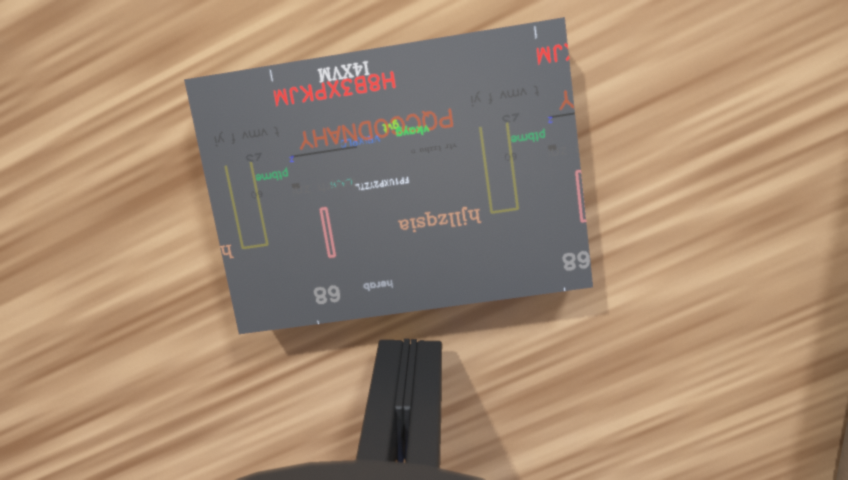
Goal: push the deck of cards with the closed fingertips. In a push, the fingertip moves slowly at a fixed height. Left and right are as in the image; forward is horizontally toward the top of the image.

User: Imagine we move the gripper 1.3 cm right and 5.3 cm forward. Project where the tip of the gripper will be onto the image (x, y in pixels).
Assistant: (462, 165)

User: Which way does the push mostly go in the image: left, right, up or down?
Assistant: up

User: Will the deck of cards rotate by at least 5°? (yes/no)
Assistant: yes

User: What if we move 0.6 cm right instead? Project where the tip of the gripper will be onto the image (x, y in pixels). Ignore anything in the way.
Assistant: (435, 364)

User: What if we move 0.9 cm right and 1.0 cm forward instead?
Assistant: (444, 330)

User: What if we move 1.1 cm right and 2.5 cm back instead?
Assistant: (450, 450)
